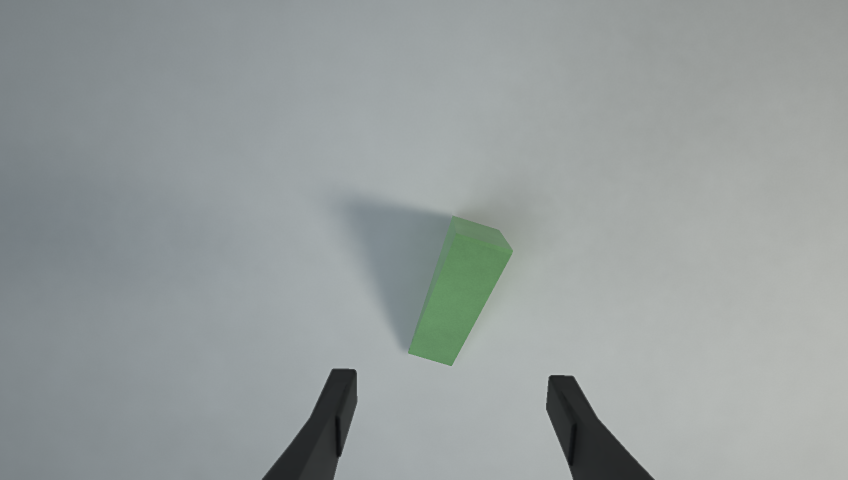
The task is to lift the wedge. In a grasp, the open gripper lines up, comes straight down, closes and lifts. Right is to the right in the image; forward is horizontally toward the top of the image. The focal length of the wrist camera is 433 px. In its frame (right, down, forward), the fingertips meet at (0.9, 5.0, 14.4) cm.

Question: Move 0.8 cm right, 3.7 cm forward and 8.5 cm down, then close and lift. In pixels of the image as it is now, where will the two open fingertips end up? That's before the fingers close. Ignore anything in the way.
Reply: (400, 227) and (525, 230)

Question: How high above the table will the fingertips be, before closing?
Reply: 2.3 cm

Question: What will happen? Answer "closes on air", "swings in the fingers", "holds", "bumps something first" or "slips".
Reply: holds

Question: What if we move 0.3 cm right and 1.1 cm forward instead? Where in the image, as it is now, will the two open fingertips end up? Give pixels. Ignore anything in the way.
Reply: (364, 355) and (558, 361)

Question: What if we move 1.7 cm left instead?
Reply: (306, 385) and (494, 391)

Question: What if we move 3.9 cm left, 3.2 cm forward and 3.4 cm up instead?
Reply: (168, 342) and (426, 350)

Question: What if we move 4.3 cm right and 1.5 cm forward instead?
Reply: (488, 347) and (685, 353)
